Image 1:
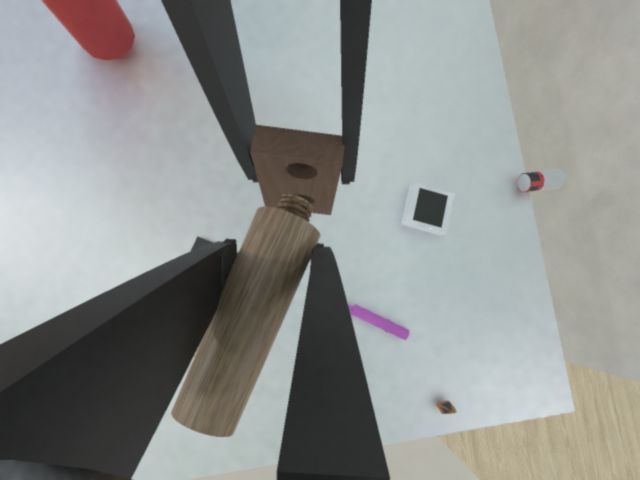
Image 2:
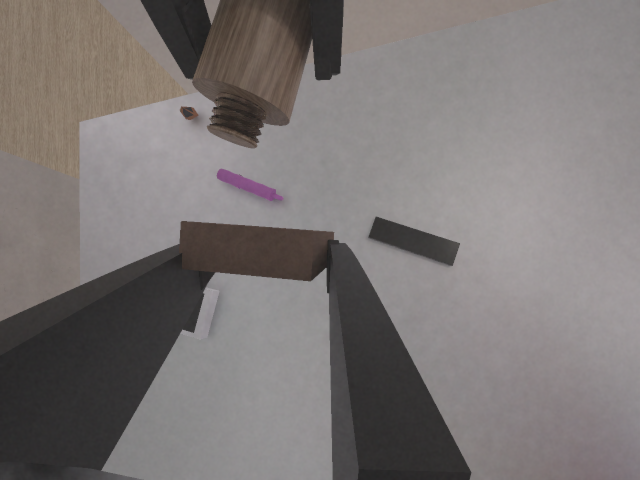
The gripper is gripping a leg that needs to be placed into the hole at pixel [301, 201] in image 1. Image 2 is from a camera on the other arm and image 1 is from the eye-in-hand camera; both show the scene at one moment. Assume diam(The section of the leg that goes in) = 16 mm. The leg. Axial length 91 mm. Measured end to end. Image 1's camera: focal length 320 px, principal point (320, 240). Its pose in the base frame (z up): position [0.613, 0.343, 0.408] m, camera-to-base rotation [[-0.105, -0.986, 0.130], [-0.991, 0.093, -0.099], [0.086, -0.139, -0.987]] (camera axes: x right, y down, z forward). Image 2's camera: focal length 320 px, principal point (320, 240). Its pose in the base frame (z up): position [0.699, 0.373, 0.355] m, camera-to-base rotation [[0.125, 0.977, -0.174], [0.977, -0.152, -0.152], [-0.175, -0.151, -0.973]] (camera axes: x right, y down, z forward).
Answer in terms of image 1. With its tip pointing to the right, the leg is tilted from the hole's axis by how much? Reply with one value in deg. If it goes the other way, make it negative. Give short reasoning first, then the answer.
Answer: Tip at (297, 203)
50 mm back along its center line: (251, 310)
If it were straight, that would be at (280, 318)
The difference has a component of 30.6 px to the left
At about 2.55 px/mm, that's 30.6 / 2.55 = 12.0 mm
Its rear end leans asin(12.0 / 50) = 14° that way, so its tip points to the right
Answer: +14
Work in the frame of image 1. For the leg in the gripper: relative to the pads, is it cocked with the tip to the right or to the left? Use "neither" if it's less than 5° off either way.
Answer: Right
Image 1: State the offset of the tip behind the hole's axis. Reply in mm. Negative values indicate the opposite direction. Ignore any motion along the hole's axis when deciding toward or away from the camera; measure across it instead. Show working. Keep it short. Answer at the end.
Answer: Image 1: tip at (297, 203), hole at (301, 201)
Image 2: tip at (232, 139), hole at (278, 227)
Let g be the gap along the axis, d the offset away from image 1's camera, and s the offset to the right in image 1
s ≈ -1.9 mm
In image 1 it looks 1.0 mm out along the axis: 0.91 g + 0.42 d = 1.0
In image 2 it looks 25.9 mm out along the axis: 1.0 g = 25.9
Solving: g = 25.9 mm, d = -53.7 mm
Answer: -53.7
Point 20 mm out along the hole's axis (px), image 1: (297, 230)
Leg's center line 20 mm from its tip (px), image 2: (251, 75)
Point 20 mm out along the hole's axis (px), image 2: (281, 185)
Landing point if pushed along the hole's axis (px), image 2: (226, 224)
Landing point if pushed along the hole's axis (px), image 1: (305, 152)
